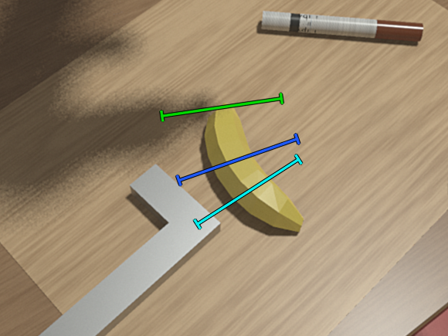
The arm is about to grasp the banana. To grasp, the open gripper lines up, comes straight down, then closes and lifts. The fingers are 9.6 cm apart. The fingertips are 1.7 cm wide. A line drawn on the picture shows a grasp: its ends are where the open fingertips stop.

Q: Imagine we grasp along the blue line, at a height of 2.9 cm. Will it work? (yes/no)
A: no
